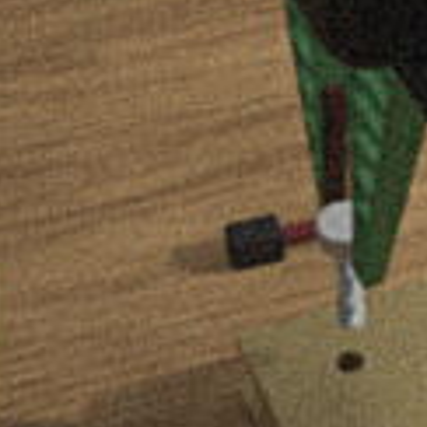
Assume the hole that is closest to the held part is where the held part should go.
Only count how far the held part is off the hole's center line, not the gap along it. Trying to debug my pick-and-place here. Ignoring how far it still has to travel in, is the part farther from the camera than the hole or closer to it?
Farther
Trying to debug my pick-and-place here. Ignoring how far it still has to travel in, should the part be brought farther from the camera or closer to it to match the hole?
Closer
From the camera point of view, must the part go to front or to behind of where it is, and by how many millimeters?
To front, 1.3 mm
